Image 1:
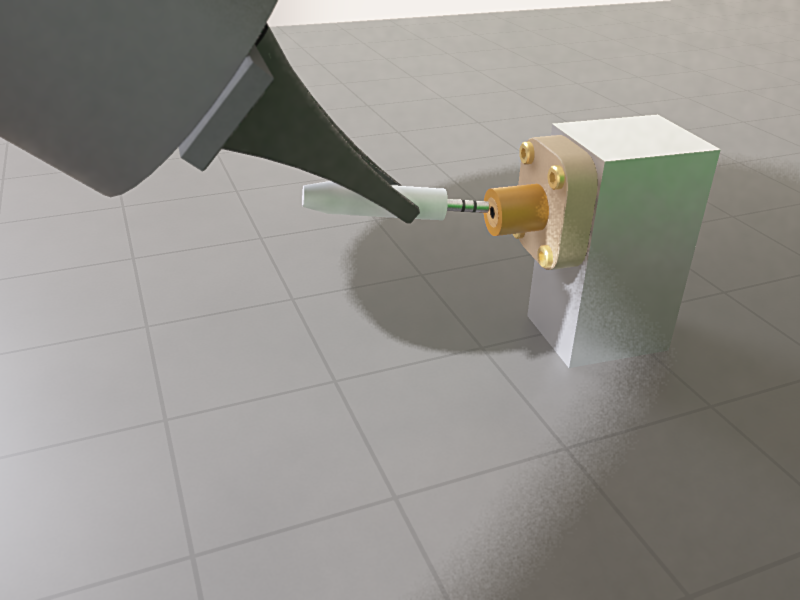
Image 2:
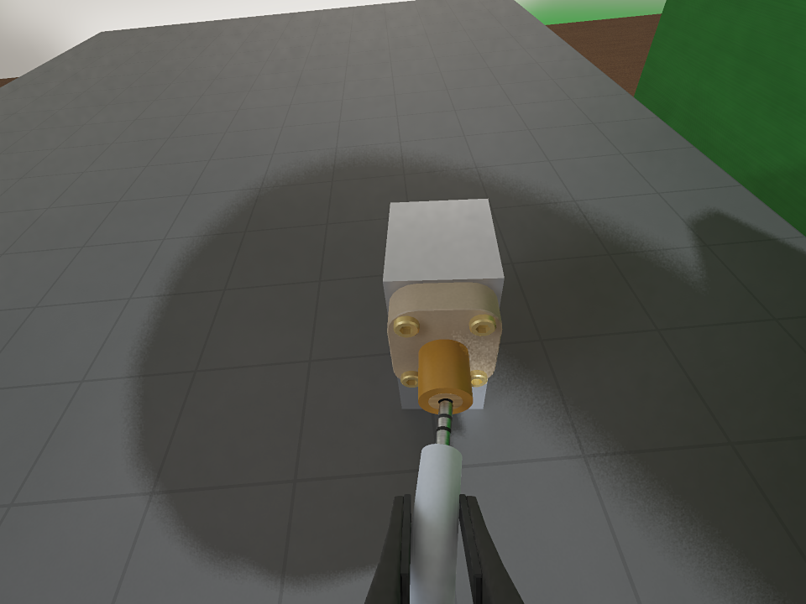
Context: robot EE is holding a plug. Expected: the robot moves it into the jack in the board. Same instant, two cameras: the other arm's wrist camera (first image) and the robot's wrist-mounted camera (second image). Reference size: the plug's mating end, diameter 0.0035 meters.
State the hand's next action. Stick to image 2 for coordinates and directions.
Tilt the plug's rear end 7 deg right and 7 deg away from the camera, pivoting on its tip. Shift the plug 1.9 mm away from the camera. Then guide it straight in.
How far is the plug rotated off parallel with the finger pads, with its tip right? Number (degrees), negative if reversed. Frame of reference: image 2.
+8
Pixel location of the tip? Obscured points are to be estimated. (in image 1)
(488, 207)
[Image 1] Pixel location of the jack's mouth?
(492, 212)
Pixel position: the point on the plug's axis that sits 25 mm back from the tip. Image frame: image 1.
(406, 202)
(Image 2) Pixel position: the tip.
(446, 403)
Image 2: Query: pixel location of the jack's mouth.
(445, 401)
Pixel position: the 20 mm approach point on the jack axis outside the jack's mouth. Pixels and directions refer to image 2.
(449, 482)
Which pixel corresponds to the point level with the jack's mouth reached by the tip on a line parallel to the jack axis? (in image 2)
(446, 398)
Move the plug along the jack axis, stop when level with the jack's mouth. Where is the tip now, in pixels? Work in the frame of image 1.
(493, 206)
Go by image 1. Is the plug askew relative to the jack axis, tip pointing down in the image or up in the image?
down
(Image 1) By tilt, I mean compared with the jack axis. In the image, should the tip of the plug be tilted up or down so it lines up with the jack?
up
